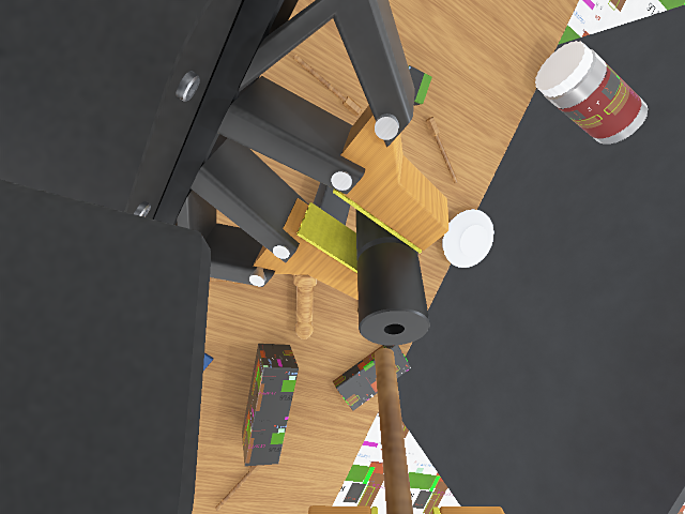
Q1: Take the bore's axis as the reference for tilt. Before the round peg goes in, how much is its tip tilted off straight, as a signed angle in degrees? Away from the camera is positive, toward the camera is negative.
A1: +8°

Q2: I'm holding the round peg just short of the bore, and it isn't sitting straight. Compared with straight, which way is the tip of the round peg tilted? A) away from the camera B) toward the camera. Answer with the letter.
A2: A

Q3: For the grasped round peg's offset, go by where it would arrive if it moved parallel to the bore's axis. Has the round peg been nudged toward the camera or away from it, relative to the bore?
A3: Toward it

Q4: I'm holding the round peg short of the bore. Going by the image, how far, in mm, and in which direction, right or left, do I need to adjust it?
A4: 2.7 mm, right
